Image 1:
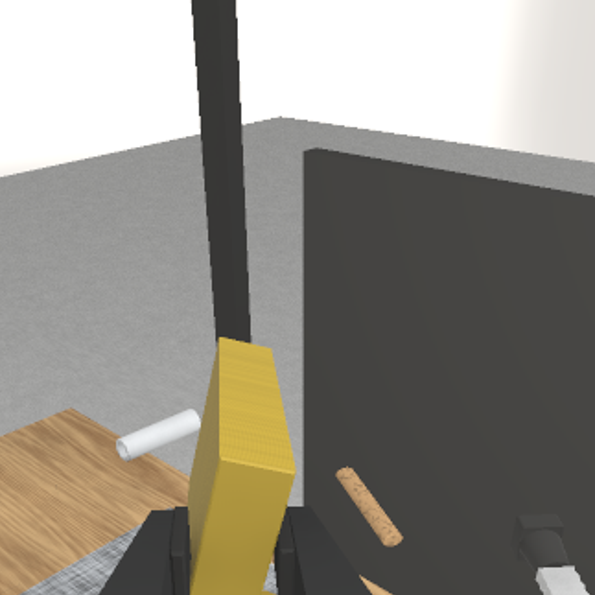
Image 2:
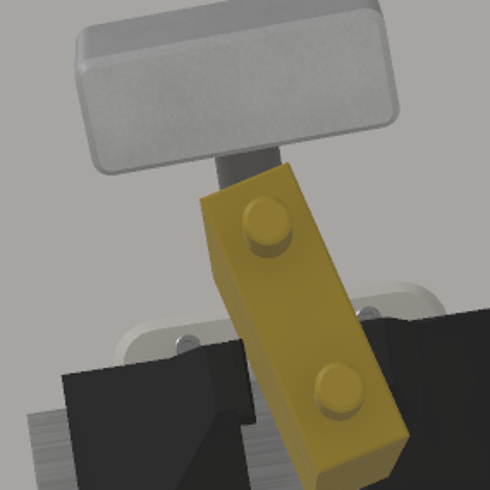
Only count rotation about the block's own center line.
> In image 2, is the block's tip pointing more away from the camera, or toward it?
Toward

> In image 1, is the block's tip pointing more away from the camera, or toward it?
Away

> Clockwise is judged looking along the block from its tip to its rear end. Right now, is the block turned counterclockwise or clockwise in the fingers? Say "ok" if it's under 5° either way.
Counterclockwise

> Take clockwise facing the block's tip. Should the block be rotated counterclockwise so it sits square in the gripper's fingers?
No
